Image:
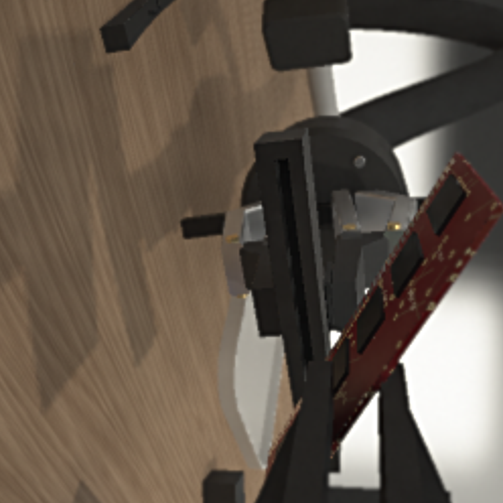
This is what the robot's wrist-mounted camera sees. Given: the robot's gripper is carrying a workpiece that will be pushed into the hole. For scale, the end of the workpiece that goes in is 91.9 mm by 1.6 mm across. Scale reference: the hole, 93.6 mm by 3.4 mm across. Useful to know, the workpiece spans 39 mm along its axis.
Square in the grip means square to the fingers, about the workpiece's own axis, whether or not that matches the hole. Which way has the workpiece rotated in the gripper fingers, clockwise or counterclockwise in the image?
Clockwise

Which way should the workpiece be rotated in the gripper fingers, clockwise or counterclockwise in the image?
Counterclockwise

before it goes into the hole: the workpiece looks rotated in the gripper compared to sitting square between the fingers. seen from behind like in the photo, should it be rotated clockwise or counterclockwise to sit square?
counterclockwise

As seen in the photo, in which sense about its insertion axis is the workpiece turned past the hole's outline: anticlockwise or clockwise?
clockwise

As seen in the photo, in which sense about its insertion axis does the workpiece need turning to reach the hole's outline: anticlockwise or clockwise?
anticlockwise

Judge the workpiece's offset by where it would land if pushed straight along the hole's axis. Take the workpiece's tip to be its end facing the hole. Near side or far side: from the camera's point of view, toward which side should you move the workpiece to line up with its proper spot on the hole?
Far side

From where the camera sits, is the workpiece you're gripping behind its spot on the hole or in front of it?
In front

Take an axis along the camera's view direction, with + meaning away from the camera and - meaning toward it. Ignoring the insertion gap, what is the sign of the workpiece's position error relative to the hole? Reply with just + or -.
-

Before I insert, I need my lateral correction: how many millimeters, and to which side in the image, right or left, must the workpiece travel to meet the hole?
12.0 mm, left

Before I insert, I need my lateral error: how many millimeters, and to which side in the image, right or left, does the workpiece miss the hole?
12.0 mm, right
